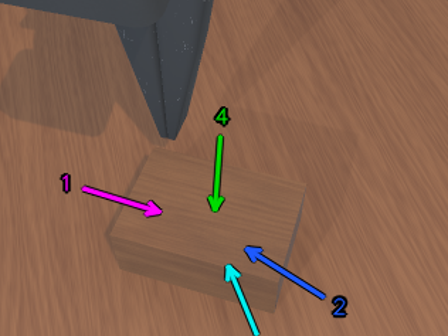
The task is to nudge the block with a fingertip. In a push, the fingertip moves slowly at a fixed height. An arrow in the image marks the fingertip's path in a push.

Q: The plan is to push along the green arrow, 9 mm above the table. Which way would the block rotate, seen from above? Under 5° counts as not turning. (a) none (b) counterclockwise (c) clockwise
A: a
